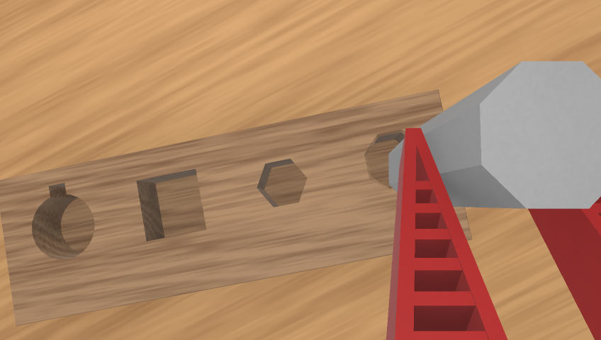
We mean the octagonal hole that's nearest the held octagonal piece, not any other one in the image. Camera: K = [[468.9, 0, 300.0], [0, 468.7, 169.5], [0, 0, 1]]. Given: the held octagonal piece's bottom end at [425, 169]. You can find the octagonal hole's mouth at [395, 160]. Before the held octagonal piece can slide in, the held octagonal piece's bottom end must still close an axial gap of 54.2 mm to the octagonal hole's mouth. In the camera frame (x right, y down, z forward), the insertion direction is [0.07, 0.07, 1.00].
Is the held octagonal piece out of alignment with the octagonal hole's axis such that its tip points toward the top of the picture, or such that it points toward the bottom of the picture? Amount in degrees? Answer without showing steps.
0°
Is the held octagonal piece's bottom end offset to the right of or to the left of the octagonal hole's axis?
Right
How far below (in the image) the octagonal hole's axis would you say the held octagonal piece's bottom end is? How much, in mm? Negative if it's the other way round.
7.8
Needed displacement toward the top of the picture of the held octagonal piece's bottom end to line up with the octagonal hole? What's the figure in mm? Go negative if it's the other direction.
7.8
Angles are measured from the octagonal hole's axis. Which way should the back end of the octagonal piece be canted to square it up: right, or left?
It should be canted left.
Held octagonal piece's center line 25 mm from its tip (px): [451, 162]
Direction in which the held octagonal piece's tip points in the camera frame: [0.00, 0.07, 1.00]
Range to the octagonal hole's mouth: 20.4 cm
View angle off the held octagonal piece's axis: 15°
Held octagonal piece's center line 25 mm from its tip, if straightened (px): [444, 161]
